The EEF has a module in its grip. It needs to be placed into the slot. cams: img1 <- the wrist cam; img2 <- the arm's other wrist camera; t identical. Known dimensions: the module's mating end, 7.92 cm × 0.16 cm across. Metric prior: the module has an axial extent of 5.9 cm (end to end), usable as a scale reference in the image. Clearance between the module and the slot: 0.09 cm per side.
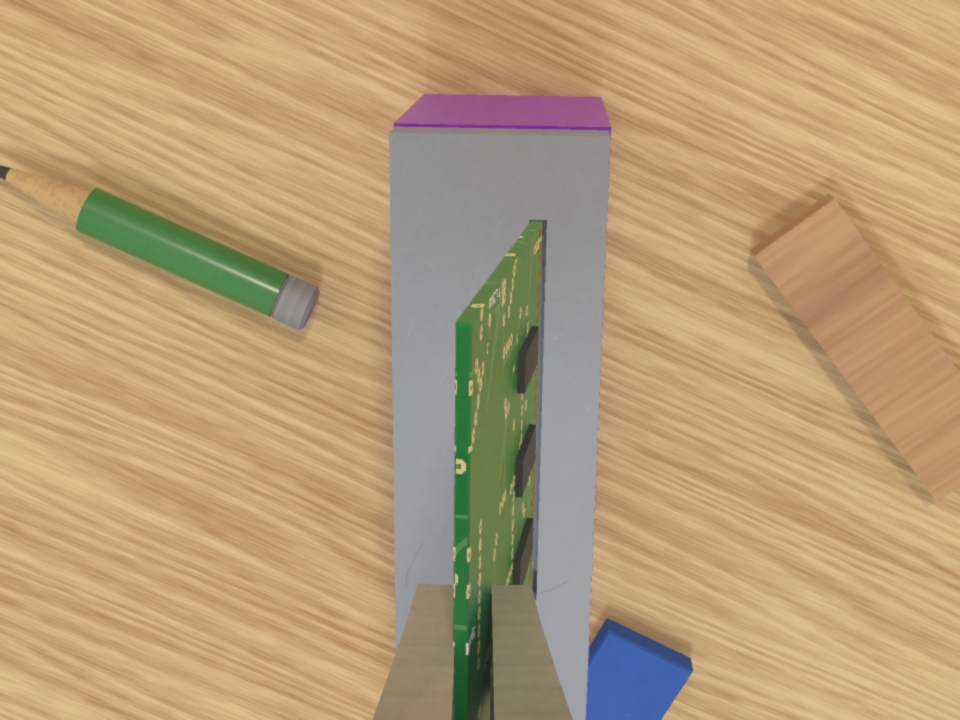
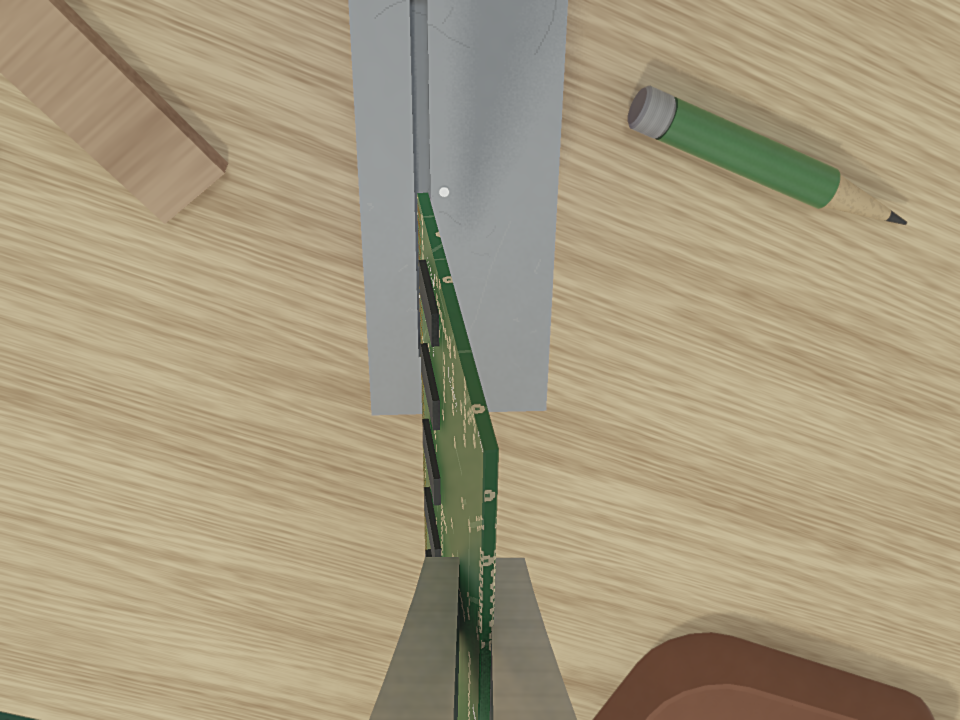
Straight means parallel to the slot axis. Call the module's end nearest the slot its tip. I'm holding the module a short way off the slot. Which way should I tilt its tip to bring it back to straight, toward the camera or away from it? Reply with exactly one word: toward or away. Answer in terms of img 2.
away

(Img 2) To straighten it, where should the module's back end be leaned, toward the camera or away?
It should be leaned toward the camera.

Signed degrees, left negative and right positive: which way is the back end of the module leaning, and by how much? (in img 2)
+6°

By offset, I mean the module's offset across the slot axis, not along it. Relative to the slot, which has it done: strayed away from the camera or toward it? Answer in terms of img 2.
away

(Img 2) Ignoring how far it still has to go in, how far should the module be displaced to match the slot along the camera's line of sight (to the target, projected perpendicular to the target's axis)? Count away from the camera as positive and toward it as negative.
-12.6 mm

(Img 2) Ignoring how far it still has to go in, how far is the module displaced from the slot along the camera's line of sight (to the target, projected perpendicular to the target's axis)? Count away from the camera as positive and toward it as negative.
+12.6 mm
